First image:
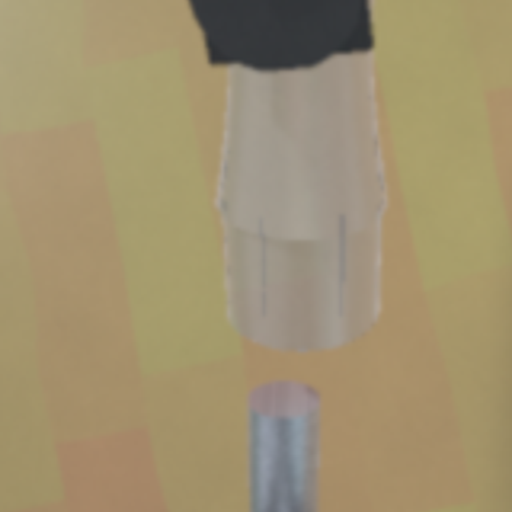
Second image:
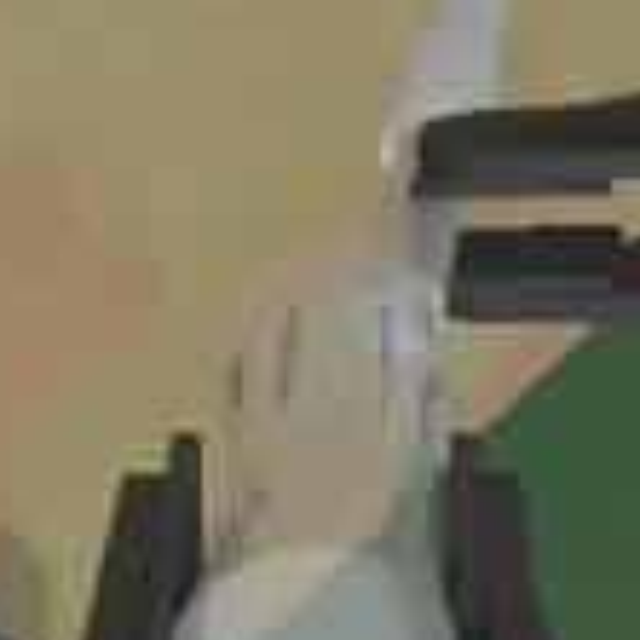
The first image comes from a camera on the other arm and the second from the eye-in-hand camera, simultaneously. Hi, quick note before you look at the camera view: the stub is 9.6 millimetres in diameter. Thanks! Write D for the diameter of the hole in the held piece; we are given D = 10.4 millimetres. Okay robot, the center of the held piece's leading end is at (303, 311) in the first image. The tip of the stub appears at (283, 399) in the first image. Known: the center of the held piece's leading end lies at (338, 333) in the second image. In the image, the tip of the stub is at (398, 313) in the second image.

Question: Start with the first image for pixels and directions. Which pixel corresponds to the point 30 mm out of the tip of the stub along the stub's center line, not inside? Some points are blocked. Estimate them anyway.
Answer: (284, 186)
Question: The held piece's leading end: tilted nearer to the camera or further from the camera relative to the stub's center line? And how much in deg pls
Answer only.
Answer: 4.6° further
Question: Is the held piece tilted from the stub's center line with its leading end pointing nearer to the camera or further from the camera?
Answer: further
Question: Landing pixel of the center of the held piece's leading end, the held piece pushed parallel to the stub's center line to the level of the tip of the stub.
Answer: (302, 380)
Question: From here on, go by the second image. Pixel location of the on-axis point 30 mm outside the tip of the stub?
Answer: (370, 440)
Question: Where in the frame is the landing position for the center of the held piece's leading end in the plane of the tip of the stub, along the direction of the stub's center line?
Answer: (349, 293)
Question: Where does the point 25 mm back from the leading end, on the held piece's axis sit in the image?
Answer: (330, 448)
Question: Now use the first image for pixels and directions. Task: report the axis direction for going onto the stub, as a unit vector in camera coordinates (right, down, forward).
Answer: [-0.05, 0.89, 0.45]
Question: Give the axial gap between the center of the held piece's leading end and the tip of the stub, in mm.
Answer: 10.7
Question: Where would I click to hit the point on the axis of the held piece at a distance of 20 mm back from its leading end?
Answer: (302, 172)
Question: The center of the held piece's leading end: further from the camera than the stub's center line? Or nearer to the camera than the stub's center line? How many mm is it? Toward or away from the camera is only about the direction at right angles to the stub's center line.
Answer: 4.8 mm further
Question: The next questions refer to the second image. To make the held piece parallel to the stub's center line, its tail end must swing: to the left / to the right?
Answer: left
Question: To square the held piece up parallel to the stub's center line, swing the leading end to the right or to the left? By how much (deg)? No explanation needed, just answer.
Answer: 4.7° right
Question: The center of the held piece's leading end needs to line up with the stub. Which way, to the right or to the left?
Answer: right
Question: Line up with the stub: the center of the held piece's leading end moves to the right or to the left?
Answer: right
